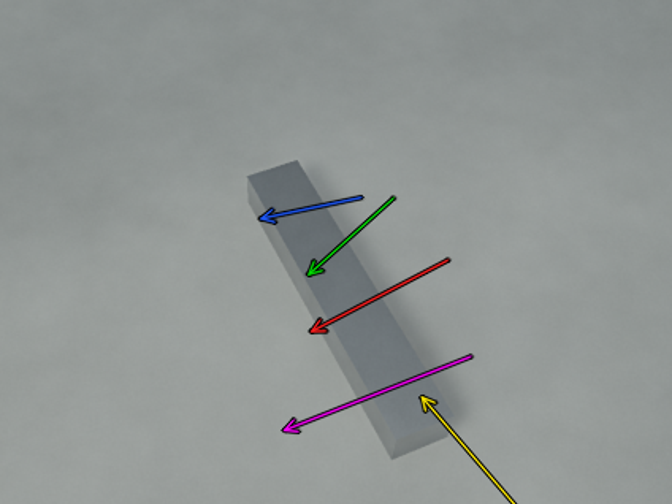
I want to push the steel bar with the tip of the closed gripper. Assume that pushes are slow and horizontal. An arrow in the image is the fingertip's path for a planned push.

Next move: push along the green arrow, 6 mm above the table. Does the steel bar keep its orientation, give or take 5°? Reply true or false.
false
